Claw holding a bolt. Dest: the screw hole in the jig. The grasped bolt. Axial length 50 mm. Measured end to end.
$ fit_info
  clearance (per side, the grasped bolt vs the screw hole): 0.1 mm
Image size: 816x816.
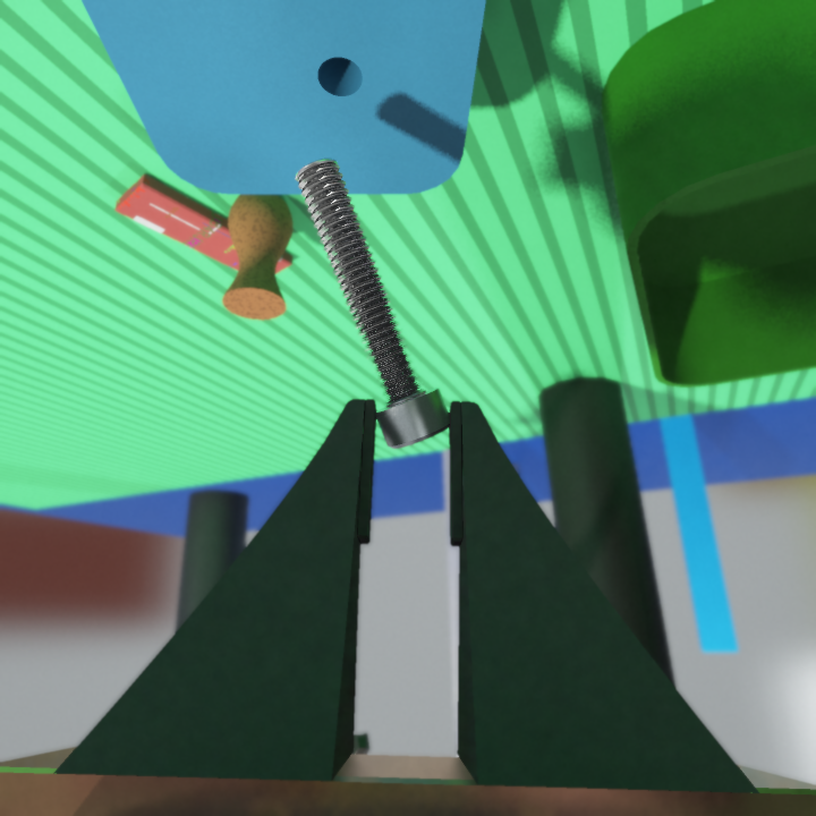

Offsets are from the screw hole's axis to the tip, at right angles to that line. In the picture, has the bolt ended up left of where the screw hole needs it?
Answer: Yes
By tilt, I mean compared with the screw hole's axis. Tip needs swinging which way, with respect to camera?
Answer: Away from the camera.
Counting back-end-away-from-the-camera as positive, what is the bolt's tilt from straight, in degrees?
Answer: 21 degrees
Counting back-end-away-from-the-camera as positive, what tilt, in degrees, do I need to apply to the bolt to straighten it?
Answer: -21 degrees
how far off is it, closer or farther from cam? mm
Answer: farther, 1 mm
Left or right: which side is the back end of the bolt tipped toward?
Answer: Right
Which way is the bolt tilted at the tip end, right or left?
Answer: Left
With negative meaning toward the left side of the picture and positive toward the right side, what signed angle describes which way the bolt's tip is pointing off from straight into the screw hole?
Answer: -24°
